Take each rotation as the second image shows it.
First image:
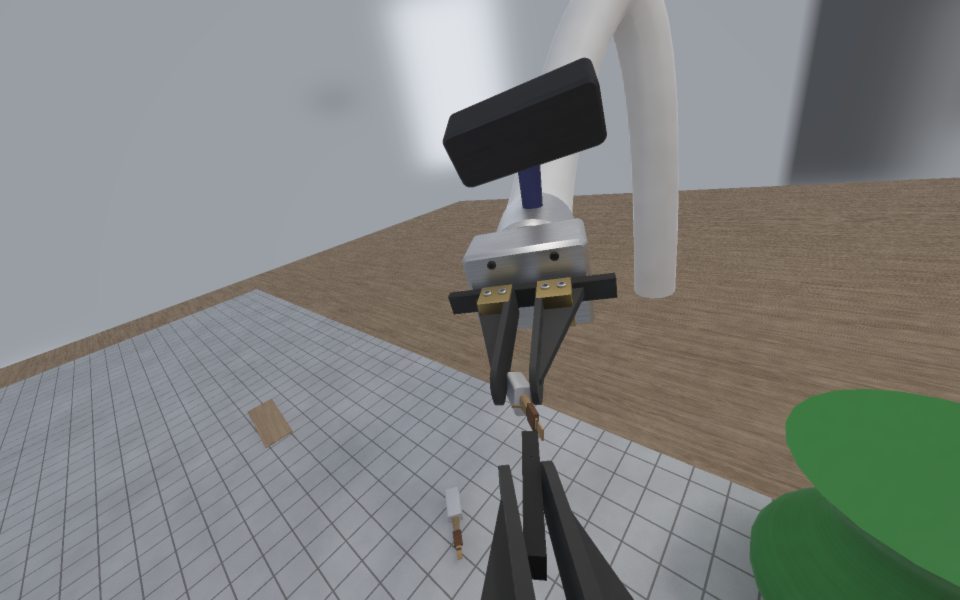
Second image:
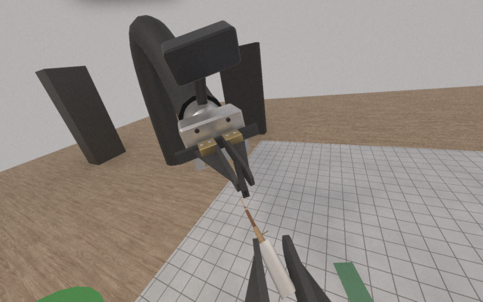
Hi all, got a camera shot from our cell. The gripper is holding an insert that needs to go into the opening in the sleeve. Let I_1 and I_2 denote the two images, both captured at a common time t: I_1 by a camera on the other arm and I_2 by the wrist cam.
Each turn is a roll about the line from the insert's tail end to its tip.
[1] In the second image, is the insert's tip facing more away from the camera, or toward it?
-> away
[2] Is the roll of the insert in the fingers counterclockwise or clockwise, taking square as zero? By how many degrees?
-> counterclockwise, 8°
